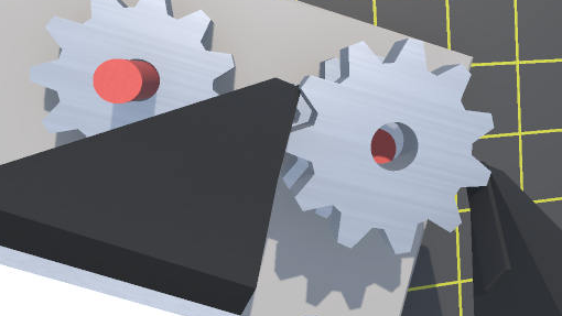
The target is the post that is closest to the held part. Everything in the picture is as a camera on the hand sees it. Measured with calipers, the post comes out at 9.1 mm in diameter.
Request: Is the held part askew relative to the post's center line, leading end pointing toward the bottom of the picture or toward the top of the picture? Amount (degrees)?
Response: 1 degree down

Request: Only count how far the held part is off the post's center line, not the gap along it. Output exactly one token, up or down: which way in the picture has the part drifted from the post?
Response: up

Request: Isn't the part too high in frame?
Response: Yes

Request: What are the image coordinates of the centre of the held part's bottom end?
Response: [382, 141]

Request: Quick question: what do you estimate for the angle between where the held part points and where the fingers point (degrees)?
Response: 34

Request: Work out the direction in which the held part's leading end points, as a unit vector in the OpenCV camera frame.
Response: [-0.25, -0.04, 0.97]

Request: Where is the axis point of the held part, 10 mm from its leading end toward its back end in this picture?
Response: [393, 146]

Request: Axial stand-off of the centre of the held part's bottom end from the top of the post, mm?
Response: Hard to tell from nearly end-on: about 0 to 9 mm. A look from the side would settle it.

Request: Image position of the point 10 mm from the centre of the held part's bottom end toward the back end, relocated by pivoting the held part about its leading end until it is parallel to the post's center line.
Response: [393, 146]

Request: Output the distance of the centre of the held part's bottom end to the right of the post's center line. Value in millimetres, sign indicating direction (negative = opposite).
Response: +1

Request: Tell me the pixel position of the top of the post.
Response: [376, 149]

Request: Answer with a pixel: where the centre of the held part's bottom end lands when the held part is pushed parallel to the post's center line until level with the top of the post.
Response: [379, 139]
